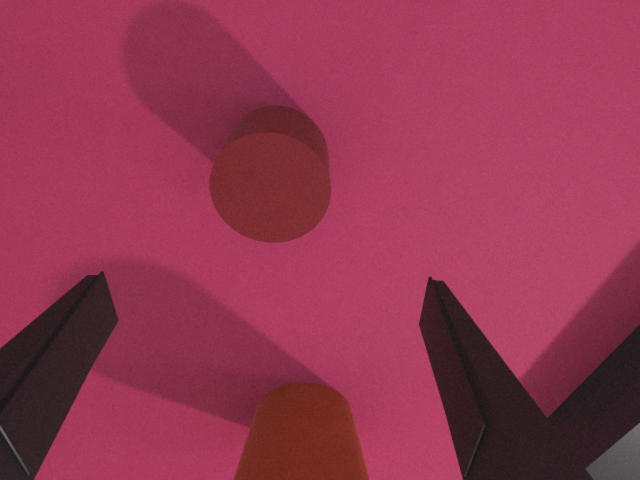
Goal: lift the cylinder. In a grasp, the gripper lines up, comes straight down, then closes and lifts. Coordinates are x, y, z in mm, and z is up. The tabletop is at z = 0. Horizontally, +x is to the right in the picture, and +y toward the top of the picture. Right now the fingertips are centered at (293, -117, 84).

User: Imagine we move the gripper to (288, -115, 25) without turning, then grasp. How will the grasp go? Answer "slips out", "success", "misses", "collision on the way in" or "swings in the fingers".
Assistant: success

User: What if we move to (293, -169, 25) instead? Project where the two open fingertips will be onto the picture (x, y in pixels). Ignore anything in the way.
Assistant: (201, 302) and (377, 305)

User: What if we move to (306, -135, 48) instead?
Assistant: (212, 268) and (434, 272)
